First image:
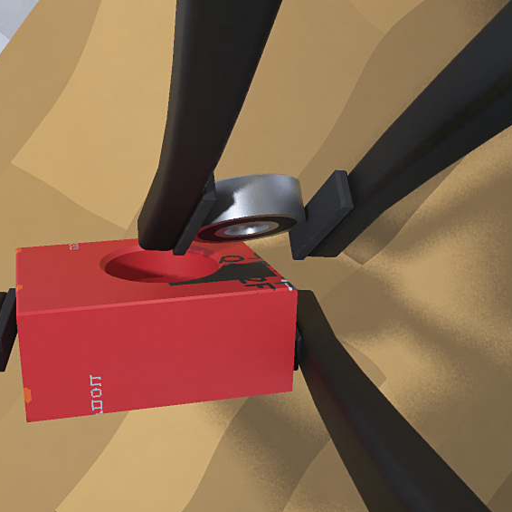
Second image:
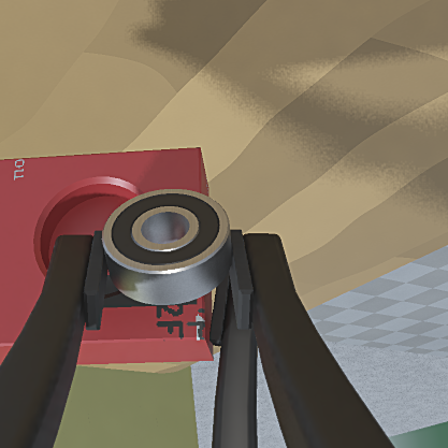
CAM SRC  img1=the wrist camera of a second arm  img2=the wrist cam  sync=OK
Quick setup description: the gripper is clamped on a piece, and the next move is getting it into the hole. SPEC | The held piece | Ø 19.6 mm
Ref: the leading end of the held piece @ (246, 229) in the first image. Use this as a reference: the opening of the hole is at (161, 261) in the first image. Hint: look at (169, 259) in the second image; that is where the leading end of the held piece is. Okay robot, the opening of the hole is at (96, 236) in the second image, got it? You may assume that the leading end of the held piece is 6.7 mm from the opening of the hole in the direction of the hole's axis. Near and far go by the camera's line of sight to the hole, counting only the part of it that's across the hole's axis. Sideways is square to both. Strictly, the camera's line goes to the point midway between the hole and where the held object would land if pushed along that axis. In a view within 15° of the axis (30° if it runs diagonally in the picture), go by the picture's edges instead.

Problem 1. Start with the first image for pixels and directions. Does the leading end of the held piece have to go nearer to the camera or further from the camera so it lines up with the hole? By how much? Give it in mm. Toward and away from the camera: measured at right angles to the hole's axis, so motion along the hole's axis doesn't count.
3.2 mm further
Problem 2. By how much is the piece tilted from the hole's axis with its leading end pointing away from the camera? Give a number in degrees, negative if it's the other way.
-28
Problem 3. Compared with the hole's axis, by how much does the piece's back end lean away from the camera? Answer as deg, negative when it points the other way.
28
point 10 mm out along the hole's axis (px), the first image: (160, 206)
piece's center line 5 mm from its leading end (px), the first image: (242, 201)
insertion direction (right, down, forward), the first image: [0.03, 0.94, 0.33]
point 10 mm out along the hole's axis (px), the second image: (83, 215)
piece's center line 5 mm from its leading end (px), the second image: (166, 235)
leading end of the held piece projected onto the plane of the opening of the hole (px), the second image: (174, 271)
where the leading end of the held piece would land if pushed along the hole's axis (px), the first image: (245, 267)
